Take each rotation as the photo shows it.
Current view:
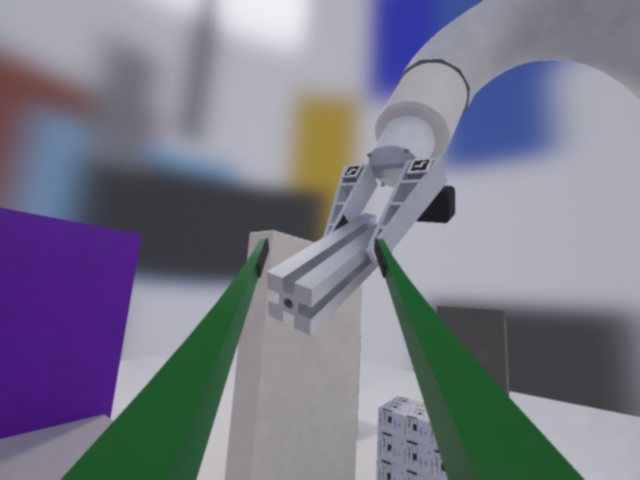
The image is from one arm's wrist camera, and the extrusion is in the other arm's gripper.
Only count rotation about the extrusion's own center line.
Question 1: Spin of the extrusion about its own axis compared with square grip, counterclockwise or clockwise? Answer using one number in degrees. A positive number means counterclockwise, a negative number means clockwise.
-12.7
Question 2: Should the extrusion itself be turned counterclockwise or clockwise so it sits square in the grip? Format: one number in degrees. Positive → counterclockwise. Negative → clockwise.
+12.7
